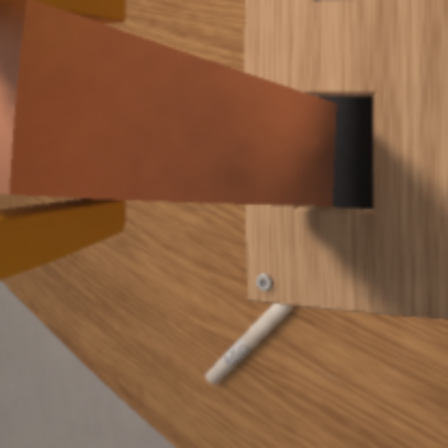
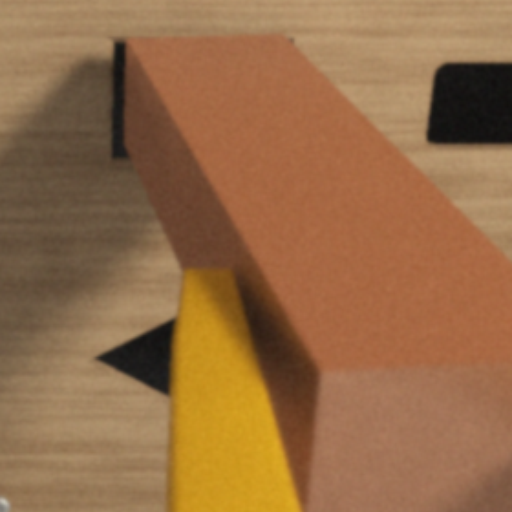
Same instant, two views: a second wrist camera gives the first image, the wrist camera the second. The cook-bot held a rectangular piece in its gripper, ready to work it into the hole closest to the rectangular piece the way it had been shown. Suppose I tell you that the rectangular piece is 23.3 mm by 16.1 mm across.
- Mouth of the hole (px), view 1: (333, 152)
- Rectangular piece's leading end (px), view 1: (302, 154)
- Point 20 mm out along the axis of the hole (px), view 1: (295, 157)
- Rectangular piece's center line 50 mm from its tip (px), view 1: (180, 133)
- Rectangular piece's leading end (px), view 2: (202, 89)
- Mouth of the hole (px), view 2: (197, 105)
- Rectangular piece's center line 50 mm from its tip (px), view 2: (293, 221)
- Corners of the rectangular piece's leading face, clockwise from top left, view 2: (126, 38), (282, 33), (274, 137), (123, 143)
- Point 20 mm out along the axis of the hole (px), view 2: (209, 147)
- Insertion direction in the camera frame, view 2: [0.00, -0.43, 0.90]
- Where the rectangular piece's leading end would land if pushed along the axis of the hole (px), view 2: (198, 75)
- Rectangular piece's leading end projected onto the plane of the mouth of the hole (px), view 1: (315, 152)
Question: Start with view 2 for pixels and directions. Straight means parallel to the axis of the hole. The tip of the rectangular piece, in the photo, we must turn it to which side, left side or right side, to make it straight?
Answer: right
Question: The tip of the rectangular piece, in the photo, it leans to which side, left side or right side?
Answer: left
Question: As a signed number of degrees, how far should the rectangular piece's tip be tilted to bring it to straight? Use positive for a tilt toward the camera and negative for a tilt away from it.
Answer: -3°
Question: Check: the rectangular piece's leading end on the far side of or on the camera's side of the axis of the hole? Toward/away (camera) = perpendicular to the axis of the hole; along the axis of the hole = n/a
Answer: Camera's side
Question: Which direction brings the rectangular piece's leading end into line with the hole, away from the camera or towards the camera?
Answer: Away
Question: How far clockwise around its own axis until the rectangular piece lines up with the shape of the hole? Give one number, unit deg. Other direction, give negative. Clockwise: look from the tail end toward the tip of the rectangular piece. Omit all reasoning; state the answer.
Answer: 0
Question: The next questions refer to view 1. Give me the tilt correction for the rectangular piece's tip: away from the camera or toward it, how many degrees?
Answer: Toward the camera, 2°
